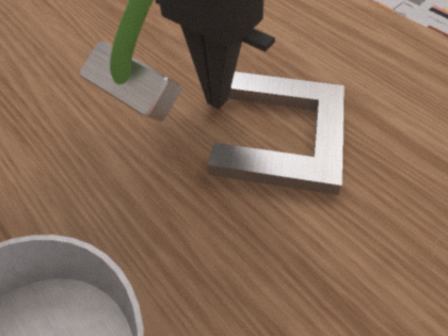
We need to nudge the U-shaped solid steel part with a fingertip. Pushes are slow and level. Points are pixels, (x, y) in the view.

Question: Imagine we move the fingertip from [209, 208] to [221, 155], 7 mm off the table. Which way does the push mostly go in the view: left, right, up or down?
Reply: up

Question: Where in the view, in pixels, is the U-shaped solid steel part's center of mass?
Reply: [291, 128]

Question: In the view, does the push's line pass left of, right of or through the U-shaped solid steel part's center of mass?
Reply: Left of it

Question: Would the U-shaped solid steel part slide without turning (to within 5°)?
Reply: No.
